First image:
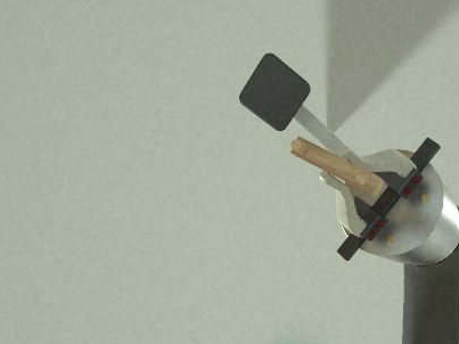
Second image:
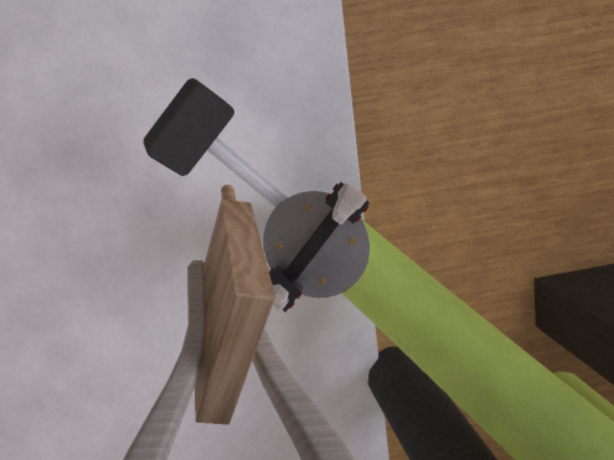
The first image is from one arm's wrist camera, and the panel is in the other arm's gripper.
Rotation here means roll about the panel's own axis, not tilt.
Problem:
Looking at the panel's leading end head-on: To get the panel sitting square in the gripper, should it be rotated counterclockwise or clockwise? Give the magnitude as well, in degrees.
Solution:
11° clockwise
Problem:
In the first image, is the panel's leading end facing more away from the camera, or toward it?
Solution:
Toward
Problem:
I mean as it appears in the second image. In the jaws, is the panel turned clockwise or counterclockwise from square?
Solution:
Clockwise
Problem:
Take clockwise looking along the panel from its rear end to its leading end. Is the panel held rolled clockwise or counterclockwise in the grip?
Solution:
Clockwise
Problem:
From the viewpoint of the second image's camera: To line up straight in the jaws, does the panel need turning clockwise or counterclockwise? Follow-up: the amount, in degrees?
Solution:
11° counterclockwise
